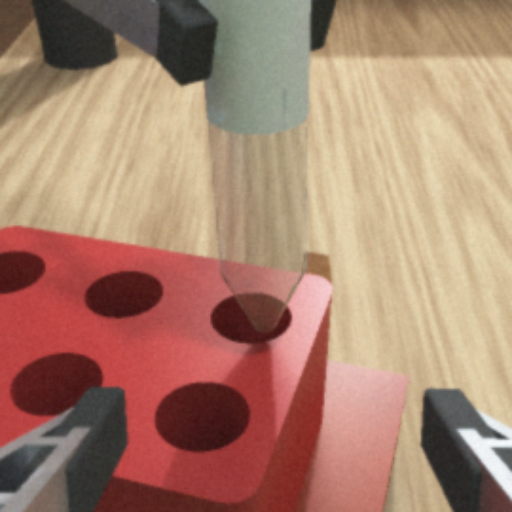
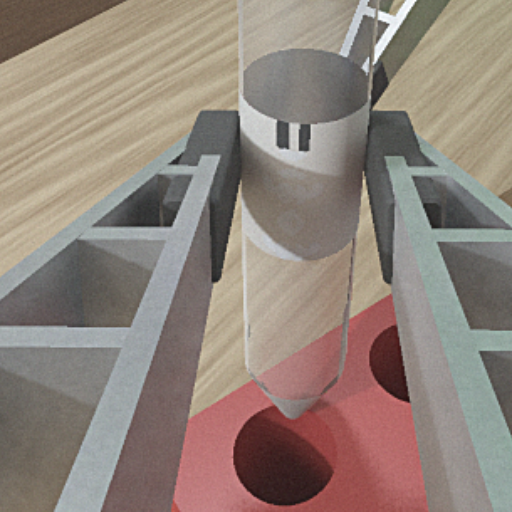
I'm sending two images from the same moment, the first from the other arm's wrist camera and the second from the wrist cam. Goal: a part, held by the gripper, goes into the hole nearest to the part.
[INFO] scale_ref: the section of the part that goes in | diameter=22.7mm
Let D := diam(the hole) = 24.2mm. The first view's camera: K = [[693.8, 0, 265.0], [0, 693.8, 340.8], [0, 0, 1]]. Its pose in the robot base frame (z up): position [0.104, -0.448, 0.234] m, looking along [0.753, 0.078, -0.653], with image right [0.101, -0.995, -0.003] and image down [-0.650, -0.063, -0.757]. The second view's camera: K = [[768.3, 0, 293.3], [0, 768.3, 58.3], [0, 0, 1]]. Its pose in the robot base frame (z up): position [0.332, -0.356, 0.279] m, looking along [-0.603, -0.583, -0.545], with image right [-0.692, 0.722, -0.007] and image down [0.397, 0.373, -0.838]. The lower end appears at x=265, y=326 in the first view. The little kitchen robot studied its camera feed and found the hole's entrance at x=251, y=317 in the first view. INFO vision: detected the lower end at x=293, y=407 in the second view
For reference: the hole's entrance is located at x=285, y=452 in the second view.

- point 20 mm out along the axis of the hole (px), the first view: x=250, y=260
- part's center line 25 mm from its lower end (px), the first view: x=262, y=253
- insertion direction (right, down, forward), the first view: [0.00, 0.76, 0.65]
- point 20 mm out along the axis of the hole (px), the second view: x=283, y=400
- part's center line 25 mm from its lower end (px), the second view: x=295, y=340
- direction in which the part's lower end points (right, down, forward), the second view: [-0.02, 0.84, 0.54]
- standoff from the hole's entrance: 3.3 mm
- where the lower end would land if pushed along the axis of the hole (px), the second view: x=293, y=415
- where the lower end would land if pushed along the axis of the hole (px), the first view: x=265, y=335
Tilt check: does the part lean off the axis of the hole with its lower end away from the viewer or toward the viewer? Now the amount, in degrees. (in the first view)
1° away
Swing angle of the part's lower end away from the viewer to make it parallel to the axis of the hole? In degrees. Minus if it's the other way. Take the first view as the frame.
-1
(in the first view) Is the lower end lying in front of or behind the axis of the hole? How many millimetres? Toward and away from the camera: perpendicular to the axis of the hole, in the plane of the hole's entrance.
8.3 mm in front
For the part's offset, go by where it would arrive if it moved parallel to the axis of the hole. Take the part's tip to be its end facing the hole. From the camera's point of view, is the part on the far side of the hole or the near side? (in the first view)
The near side
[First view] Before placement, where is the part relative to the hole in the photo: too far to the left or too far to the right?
It's too far to the right.
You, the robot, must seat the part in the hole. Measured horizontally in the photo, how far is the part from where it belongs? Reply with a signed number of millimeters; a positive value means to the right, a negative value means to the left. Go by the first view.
+3.9 mm
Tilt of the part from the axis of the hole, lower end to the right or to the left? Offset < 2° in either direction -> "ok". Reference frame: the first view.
ok
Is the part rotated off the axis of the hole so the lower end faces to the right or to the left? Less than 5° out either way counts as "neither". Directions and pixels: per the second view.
neither
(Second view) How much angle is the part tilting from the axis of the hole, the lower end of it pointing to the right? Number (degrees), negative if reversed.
-2
